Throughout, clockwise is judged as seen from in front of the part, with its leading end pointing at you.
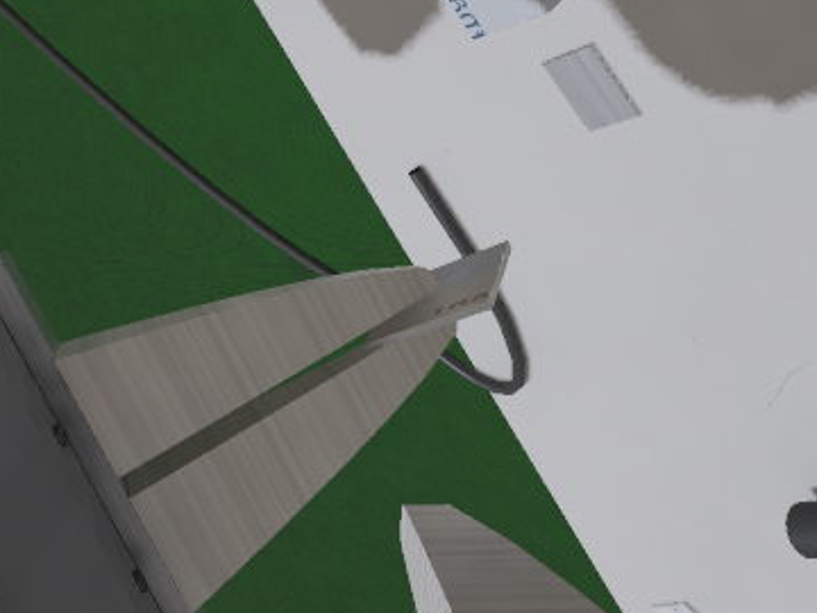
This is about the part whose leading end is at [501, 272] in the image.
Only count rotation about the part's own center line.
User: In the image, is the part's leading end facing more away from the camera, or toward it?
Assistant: toward
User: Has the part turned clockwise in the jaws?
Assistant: no
